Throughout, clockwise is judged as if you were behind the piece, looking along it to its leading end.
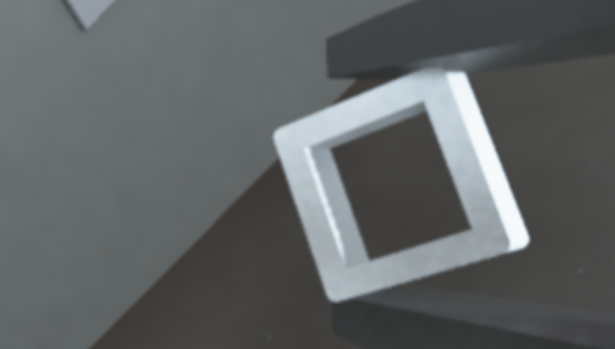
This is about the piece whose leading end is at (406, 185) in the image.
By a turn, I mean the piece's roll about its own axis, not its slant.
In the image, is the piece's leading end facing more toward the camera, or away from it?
Away
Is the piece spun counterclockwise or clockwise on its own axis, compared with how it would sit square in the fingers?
Counterclockwise
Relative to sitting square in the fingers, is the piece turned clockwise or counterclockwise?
Counterclockwise
